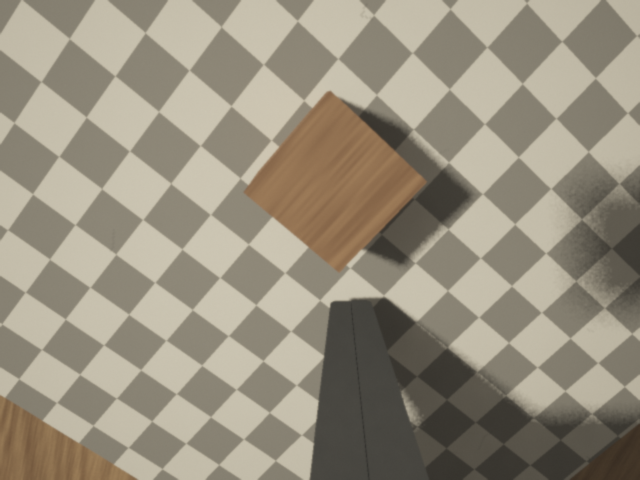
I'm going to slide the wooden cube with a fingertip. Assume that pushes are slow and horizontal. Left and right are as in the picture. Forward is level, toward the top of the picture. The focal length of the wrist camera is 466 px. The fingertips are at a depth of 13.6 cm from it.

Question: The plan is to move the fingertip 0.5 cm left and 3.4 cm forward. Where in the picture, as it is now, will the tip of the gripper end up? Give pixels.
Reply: (333, 190)

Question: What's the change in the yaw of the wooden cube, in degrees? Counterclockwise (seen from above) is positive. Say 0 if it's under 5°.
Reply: -6
